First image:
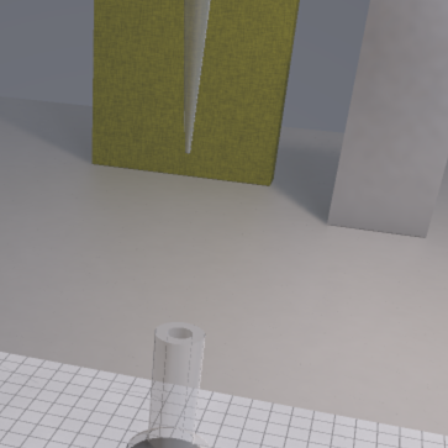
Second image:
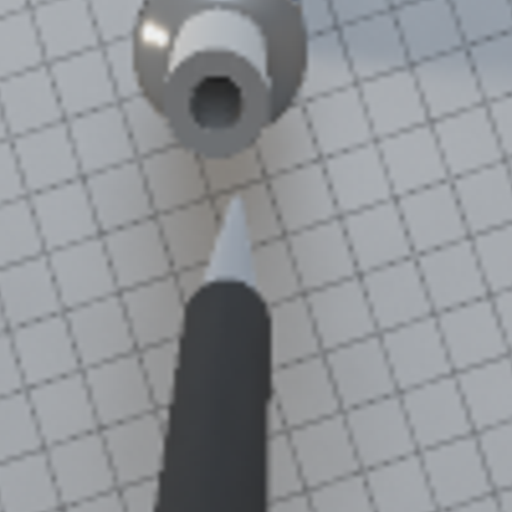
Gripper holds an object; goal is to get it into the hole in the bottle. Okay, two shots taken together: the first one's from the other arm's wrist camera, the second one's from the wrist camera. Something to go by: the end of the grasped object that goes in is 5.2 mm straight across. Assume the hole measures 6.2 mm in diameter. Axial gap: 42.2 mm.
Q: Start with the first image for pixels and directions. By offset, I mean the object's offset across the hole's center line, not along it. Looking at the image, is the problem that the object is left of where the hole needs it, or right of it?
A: It's left of it.

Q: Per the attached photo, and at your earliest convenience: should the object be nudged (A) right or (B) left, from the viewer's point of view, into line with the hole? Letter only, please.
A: A

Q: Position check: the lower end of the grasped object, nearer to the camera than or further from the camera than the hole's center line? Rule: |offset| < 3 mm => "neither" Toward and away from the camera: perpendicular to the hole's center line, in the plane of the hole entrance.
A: neither

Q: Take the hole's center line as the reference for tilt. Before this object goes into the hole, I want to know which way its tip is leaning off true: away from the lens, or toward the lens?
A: Toward the lens

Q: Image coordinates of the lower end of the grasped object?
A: (187, 152)

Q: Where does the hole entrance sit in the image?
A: (180, 333)

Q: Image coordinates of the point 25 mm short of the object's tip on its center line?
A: (196, 14)

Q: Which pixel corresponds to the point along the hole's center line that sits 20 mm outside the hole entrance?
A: (187, 253)

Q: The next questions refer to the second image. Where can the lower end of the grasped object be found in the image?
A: (237, 202)

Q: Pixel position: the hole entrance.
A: (216, 103)

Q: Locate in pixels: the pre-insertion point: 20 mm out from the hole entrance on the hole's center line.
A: (213, 141)

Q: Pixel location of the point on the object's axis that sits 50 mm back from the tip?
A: (218, 432)

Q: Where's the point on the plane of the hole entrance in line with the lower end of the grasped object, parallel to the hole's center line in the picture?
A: (237, 108)

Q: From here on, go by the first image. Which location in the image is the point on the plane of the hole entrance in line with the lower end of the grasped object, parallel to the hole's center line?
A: (172, 335)

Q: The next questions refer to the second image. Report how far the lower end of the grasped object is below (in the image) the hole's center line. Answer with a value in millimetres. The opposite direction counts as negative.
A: 1

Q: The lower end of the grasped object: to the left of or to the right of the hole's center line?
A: right

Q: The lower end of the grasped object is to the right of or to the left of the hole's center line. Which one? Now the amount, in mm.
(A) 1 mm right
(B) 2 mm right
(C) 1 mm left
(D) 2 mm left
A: B

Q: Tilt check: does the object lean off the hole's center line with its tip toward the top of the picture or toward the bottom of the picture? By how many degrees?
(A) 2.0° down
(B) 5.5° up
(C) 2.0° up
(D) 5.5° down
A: C
